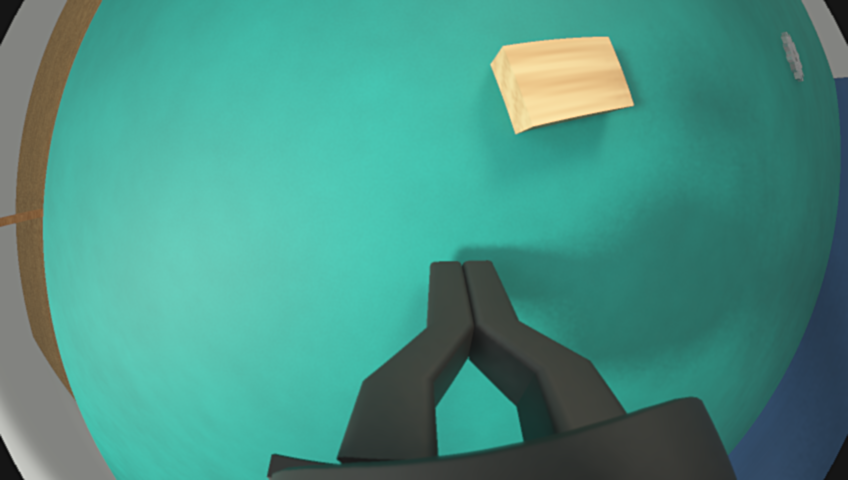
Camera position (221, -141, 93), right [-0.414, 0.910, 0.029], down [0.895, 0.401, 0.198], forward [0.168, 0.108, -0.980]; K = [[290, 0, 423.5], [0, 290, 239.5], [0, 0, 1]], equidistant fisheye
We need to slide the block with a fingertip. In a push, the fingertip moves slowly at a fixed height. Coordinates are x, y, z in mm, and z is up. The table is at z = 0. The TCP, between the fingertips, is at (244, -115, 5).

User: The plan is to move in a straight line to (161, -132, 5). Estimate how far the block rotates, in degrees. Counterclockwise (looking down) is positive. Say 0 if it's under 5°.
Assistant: -57
